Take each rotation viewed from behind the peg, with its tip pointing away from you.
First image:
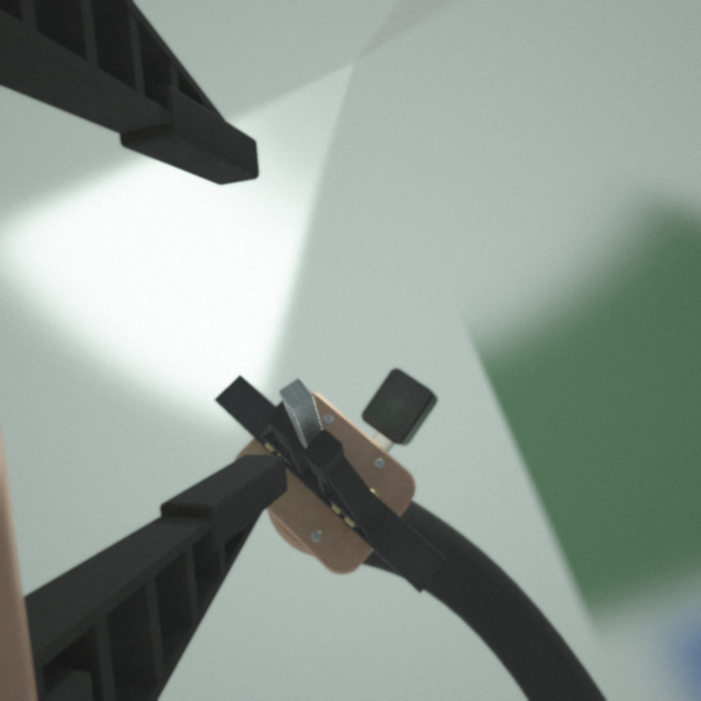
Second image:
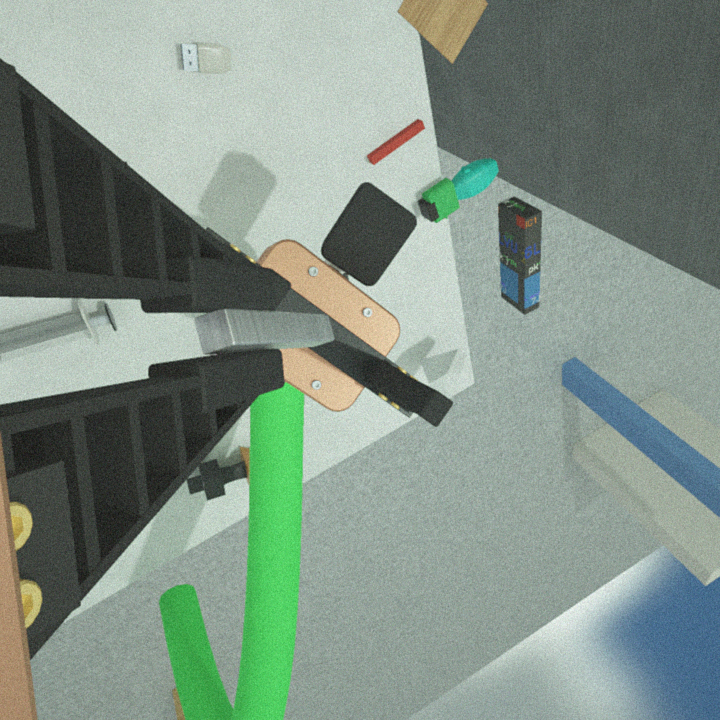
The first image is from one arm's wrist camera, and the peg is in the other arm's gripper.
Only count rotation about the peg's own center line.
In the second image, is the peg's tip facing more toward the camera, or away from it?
Away
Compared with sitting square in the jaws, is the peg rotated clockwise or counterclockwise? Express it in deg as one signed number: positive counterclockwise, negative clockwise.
13
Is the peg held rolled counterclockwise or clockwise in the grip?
Counterclockwise
